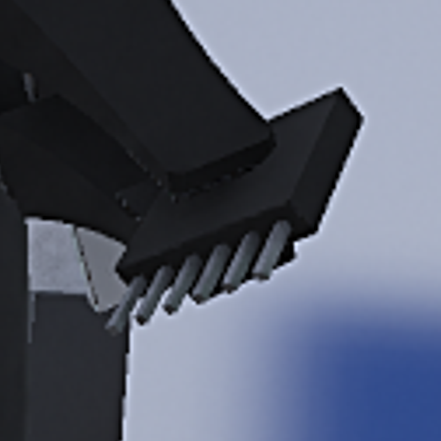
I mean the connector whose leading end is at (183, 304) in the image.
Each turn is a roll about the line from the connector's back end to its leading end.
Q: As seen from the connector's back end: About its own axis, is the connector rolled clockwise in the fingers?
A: Yes

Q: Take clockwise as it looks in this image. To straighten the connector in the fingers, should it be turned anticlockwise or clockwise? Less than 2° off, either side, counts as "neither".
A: Clockwise

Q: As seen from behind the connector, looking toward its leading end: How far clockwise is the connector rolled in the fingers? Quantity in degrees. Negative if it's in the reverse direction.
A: 26
